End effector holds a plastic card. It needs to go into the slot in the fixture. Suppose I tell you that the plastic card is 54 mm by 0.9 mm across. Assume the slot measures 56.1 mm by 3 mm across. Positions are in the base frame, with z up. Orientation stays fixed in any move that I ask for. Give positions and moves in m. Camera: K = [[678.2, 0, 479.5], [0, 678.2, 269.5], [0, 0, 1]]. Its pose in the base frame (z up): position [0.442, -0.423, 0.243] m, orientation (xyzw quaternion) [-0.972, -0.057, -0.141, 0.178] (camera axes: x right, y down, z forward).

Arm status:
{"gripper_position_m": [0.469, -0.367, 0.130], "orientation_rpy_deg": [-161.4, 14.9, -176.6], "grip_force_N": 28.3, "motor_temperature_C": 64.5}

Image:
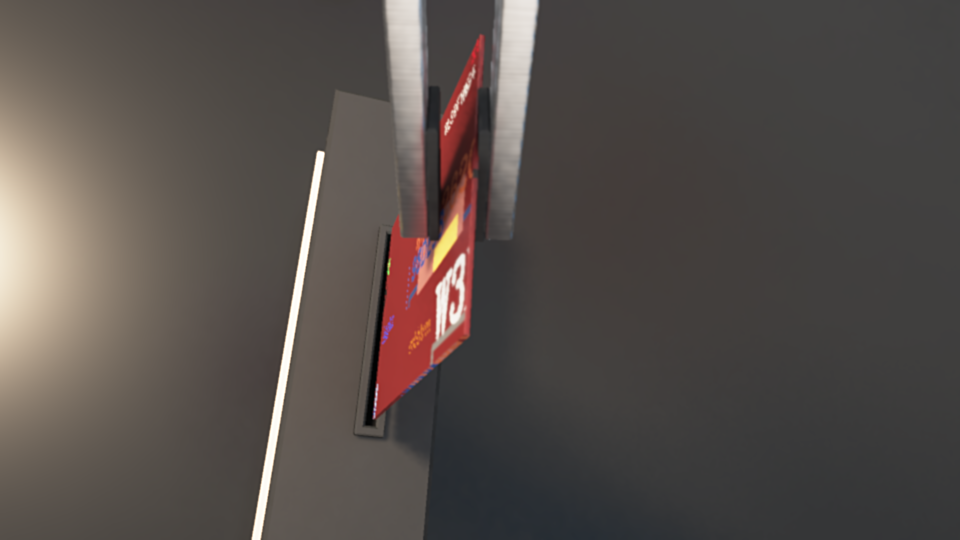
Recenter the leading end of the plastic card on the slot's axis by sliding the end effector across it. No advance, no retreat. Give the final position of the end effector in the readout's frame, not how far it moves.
[0.469, -0.367, 0.130]
